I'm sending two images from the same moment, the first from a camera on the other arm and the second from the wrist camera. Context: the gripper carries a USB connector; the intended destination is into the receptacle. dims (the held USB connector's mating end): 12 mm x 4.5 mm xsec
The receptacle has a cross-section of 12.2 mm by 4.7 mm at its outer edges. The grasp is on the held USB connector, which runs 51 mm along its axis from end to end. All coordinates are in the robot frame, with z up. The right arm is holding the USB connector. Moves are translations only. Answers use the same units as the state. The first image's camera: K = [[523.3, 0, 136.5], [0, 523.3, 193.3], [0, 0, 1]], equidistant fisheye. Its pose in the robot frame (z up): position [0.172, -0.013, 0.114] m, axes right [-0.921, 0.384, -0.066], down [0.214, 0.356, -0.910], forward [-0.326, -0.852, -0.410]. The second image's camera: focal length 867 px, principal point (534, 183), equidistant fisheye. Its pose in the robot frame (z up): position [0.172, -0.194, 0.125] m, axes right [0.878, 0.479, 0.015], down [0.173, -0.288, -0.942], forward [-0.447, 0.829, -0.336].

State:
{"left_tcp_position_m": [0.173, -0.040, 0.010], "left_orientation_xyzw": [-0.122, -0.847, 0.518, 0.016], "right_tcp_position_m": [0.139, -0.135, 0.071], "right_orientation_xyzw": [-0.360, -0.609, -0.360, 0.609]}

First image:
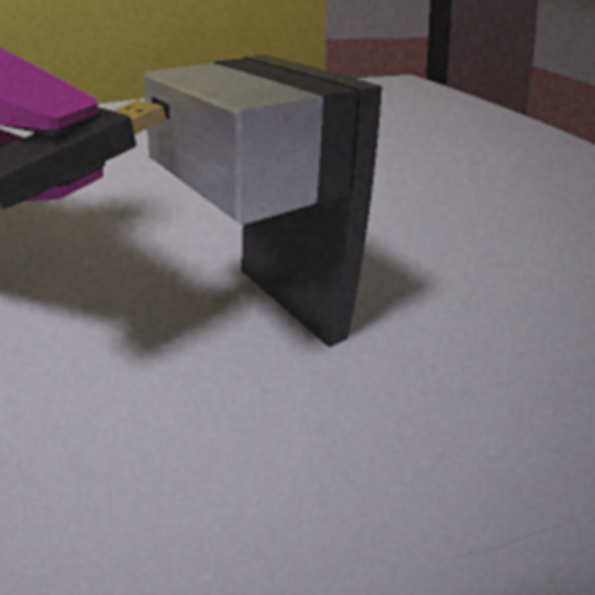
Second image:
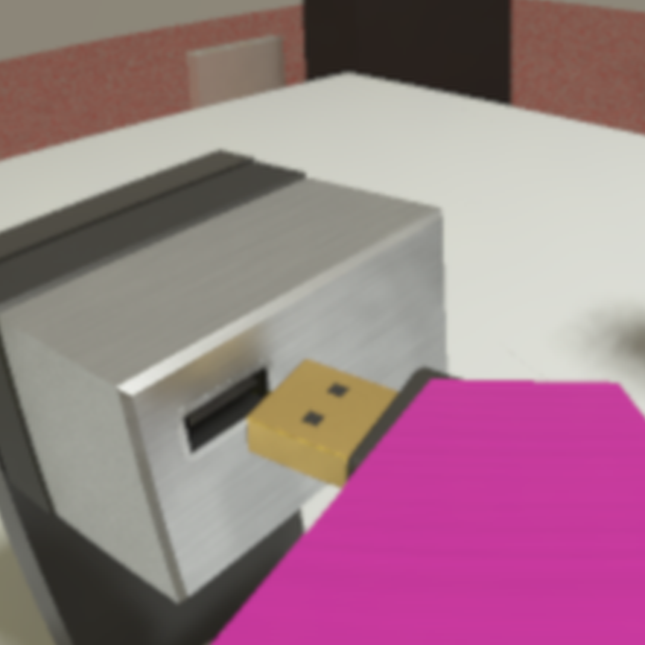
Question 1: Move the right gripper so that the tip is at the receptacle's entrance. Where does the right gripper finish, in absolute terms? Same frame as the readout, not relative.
[0.135, -0.138, 0.070]
